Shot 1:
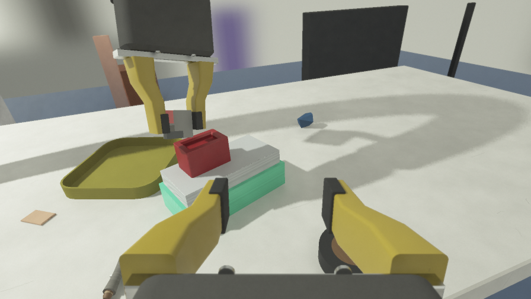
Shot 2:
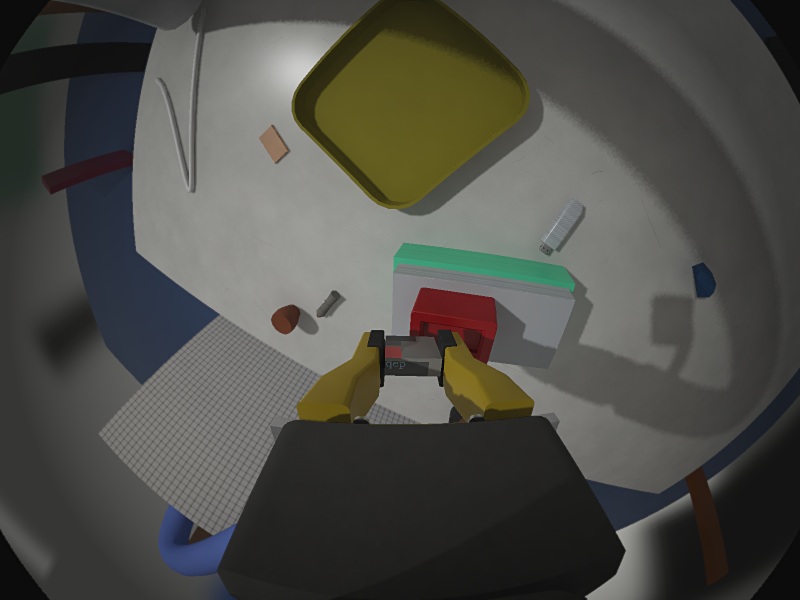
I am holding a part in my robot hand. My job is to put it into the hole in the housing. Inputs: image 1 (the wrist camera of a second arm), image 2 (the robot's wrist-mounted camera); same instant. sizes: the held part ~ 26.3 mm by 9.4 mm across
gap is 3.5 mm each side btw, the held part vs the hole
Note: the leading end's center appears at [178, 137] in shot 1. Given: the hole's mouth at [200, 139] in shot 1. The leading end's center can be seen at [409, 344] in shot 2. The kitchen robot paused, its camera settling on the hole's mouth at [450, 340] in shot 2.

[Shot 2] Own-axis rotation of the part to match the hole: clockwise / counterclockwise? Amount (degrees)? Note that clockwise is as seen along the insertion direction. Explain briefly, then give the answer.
Across its leading end, its midline runs from [385, 343] to [432, 344]
Matched to the hole, that would run from [385, 343] to [432, 344]
So it's rolled about 0°
=> 0 degrees
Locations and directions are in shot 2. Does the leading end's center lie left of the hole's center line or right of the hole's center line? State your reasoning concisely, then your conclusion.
Leading end at [409, 344], hole at [450, 340]
Gap along the axis ≈ 10.2 mm
Pushed straight in, it lands at [412, 333]
Its miss has a component of 38.8 px left
Scale that way ≈ 1.75 px/mm
Offset = 38.8 / 1.75 = 22.2 mm
=> Left
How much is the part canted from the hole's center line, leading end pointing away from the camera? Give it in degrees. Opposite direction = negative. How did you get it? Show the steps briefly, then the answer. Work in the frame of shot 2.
Leading end at [409, 344]
20 mm back along its center line: [412, 360]
If it were straight, that would be at [400, 368]
The difference has a component of 8.6 px toward the camera
At about 1.46 px/mm, that's 8.6 / 1.46 = 5.9 mm
Its tail end leans asin(5.9 / 20) = 17° that way, so its leading end points away from the camera
=> 17
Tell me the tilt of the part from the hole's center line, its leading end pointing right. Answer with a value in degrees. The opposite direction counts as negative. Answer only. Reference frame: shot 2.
-13
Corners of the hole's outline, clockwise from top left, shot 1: [182, 142], [210, 132], [218, 137], [190, 148]
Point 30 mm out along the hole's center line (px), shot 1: [195, 112]
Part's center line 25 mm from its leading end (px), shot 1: [176, 112]
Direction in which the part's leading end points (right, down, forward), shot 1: [0.03, 0.99, 0.13]
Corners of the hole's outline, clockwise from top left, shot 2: [423, 324], [482, 333], [476, 355], [421, 346]
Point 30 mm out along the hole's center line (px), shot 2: [445, 377]
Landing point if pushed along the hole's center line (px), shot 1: [180, 147]
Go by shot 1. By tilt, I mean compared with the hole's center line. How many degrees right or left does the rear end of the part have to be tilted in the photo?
8° left.
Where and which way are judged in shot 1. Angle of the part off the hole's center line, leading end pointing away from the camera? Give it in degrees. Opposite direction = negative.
-21
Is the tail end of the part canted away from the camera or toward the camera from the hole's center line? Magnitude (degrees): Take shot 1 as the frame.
Away, 21 degrees
